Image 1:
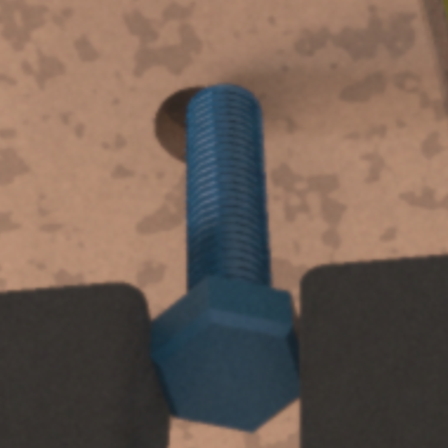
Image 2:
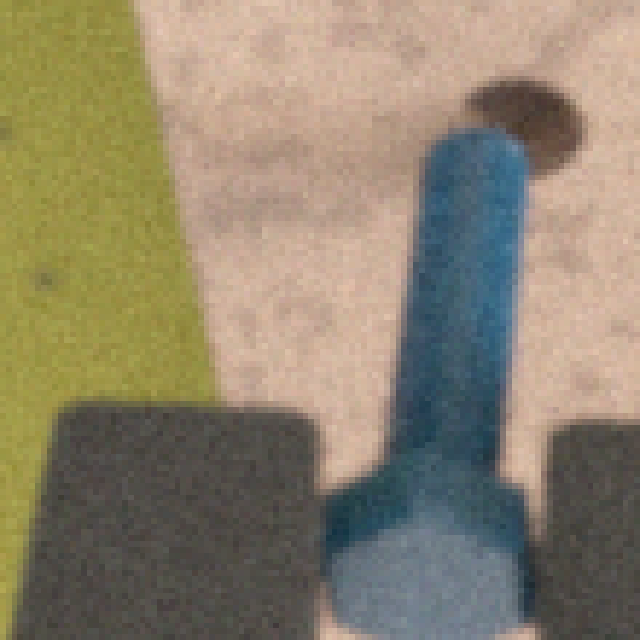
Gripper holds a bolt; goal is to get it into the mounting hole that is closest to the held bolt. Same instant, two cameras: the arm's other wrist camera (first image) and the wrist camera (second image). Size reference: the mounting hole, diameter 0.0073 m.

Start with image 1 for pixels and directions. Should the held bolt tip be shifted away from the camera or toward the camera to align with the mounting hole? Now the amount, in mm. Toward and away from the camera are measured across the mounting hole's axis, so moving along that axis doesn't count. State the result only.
2.1 mm away
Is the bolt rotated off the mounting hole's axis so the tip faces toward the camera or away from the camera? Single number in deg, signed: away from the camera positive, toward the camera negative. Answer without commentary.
-2
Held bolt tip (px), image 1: (224, 114)
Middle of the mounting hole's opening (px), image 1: (200, 126)
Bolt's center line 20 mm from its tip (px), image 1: (228, 277)
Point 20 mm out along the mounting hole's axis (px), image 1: (184, 281)
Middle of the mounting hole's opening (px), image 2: (517, 130)
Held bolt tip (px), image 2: (476, 168)
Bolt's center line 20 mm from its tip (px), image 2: (445, 433)
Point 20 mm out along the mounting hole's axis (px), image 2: (513, 406)
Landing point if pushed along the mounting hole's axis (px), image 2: (476, 153)
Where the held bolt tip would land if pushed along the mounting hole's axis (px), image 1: (224, 105)
